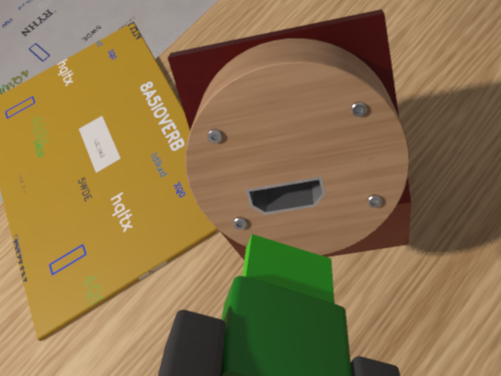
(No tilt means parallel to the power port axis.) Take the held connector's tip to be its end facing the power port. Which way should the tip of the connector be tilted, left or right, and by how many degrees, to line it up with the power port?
Left, 1.7 degrees
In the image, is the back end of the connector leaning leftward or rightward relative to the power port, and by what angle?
Leftward, 1.7°
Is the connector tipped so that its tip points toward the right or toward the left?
Its tip points toward the right.
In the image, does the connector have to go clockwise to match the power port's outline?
No.
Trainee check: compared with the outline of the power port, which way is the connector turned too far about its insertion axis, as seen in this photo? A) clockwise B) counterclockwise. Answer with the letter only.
A
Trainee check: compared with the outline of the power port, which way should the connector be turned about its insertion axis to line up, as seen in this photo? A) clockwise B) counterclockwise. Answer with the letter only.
B
